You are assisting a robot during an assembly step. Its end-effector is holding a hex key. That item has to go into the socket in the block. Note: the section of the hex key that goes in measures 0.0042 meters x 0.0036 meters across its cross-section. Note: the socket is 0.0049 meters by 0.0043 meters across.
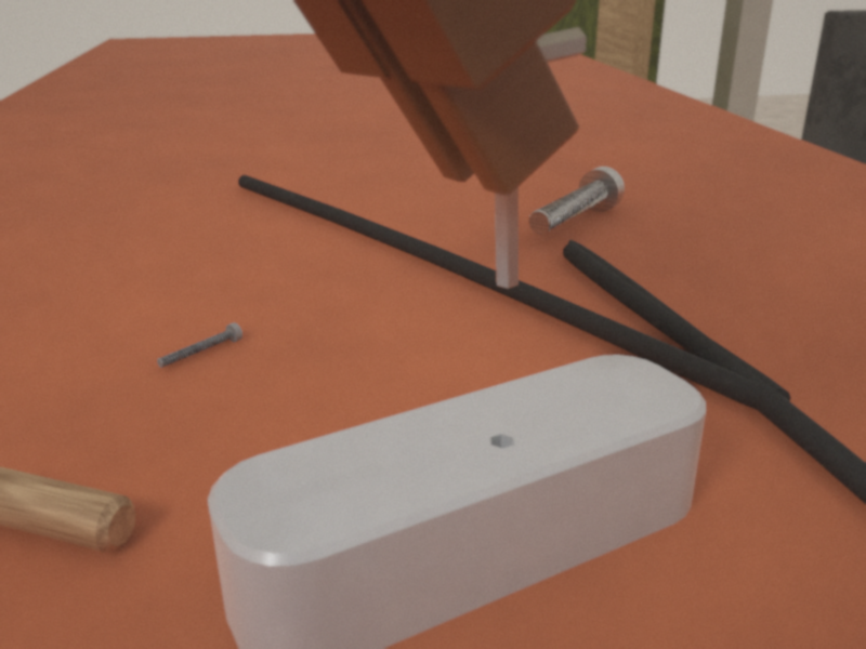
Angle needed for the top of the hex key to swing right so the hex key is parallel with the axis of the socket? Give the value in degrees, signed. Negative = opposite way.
2.2
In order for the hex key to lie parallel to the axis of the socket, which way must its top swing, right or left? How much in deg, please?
2.2° right
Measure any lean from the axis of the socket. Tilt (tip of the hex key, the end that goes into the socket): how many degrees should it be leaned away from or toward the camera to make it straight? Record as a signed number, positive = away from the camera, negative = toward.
-8.0°
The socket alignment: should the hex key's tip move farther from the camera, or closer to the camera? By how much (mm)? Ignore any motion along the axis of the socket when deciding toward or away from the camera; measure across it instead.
0.1 mm farther
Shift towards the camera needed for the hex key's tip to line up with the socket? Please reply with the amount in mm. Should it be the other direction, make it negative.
-0.1
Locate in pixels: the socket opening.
[502, 441]
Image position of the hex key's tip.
[507, 282]
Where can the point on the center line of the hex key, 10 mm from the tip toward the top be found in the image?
[506, 230]
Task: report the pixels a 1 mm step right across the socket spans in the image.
5.4
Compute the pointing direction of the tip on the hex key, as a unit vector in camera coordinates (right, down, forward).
[0.06, 0.84, 0.55]
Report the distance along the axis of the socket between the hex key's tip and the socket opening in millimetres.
32.0 mm
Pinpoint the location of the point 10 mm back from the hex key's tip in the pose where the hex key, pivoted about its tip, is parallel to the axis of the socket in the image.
[509, 226]
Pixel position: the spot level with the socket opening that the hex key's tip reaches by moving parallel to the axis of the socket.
[502, 441]
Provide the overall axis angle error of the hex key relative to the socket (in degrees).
8.3
